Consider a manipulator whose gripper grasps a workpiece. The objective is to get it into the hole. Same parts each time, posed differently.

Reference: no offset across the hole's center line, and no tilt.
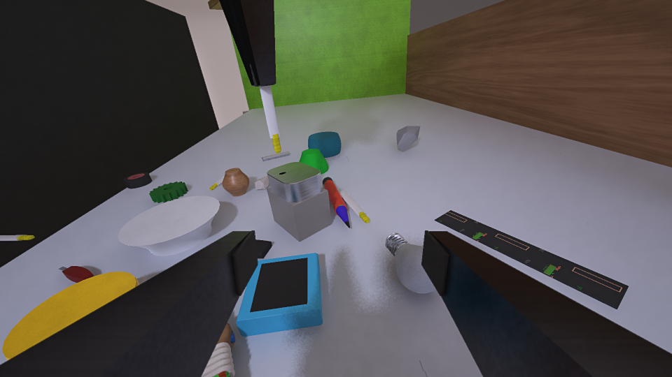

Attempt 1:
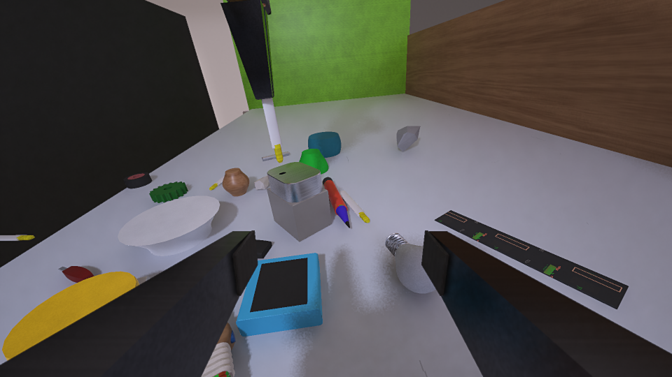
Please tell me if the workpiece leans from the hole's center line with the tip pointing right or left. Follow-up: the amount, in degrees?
Right, 1°
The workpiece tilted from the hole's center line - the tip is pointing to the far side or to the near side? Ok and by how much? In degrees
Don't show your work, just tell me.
Near side, 2°
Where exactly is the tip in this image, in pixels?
(280, 162)

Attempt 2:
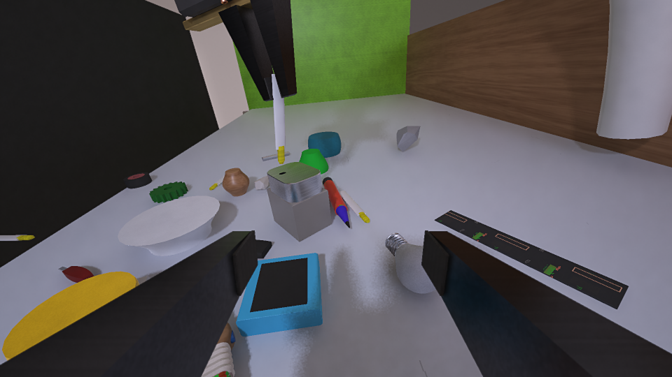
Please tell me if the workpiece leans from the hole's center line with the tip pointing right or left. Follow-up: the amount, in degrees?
Left, 8°
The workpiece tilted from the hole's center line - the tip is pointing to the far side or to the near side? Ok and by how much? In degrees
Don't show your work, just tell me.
Far side, 6°
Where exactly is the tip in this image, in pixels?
(281, 163)

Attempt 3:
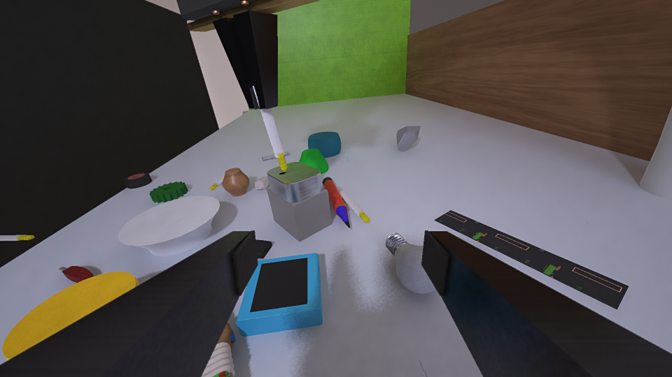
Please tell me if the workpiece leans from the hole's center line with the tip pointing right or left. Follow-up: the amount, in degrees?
Right, 6°
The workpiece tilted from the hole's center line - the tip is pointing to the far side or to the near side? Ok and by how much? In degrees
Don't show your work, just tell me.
Near side, 2°
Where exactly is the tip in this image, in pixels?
(285, 170)

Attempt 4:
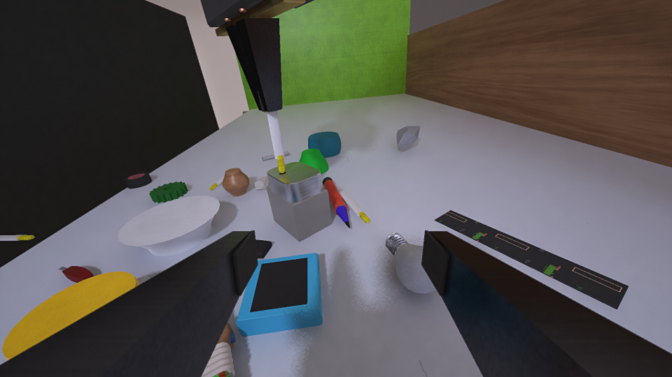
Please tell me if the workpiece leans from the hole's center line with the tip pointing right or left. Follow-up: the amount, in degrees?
Left, 2°
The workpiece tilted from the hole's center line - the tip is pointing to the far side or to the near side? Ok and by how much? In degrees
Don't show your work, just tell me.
Near side, 1°
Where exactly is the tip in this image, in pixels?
(282, 172)

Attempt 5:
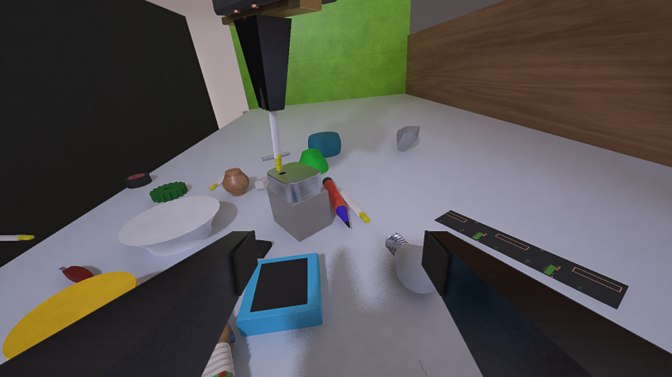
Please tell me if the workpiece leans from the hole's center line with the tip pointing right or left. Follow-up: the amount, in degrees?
Left, 5°
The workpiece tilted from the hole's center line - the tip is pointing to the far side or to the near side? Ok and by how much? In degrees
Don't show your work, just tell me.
Far side, 4°
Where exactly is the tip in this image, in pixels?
(279, 171)

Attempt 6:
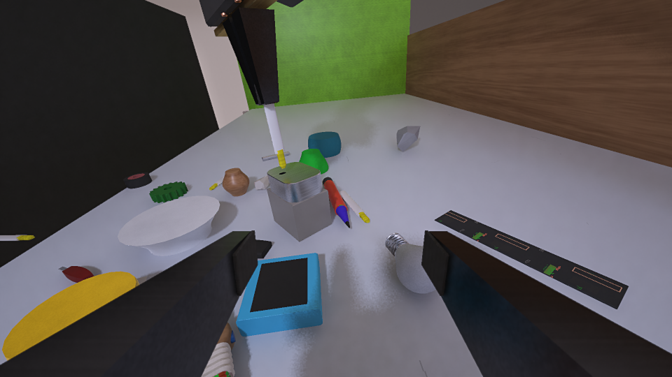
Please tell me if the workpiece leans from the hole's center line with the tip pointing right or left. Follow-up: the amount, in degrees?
Right, 2°
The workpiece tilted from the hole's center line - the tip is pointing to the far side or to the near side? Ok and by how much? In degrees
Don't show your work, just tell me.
Near side, 4°
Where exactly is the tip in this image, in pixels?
(283, 167)

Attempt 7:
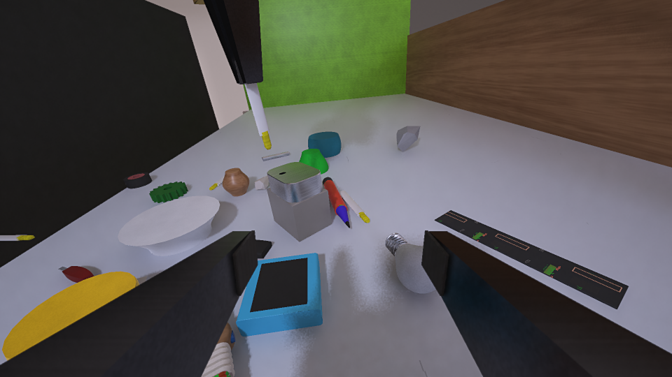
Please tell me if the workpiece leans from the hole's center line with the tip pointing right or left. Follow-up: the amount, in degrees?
Right, 3°
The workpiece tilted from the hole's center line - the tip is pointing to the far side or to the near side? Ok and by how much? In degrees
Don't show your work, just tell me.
Far side, 10°
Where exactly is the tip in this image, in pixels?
(269, 149)
